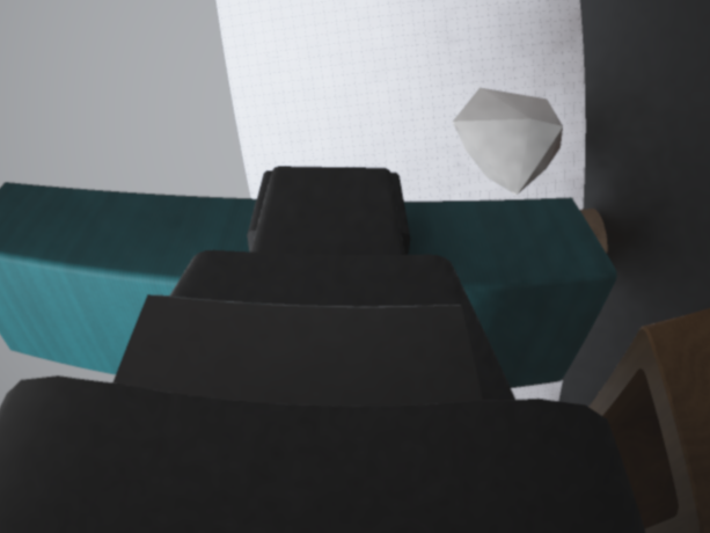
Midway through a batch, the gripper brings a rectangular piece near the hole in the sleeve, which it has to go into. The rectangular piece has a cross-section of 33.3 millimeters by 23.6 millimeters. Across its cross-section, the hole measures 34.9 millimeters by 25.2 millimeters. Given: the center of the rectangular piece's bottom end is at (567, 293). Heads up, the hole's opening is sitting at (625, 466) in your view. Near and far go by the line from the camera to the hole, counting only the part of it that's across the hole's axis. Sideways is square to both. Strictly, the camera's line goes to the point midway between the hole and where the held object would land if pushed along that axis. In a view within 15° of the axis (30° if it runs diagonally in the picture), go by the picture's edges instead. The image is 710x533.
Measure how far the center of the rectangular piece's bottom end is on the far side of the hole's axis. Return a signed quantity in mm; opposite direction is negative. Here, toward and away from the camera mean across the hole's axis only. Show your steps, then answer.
Tip at (567, 293), hole at (625, 466)
Gap along the axis ≈ 3.7 mm
Pushed straight in, it lands at (583, 290)
Its miss has a component of 21.0 px further from the camera
Scale that way ≈ 1.8 px/mm
Offset = 21.0 / 1.8 = 11.7 mm
So: 11.7
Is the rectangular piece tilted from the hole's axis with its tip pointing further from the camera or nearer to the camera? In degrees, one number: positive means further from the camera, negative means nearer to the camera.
10
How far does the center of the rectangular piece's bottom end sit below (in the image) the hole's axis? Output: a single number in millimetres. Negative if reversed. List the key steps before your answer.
Tip at (567, 293), hole at (625, 466)
Gap along the axis ≈ 3.7 mm
Pushed straight in, it lands at (583, 290)
Its miss has a component of 183.4 px toward the top of the picture
Scale that way ≈ 5.08 px/mm
Offset = 183.4 / 5.08 = 36.1 mm
So: -36.1
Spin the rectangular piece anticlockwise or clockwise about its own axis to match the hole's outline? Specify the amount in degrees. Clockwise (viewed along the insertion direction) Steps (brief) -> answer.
Across its tip, its midline runs from (550, 255) to (587, 336)
Matched to the hole, that would run from (552, 250) to (583, 341)
So it's rolled about 8° anticlockwise
So: 8 deg clockwise
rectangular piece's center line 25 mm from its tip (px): (451, 302)
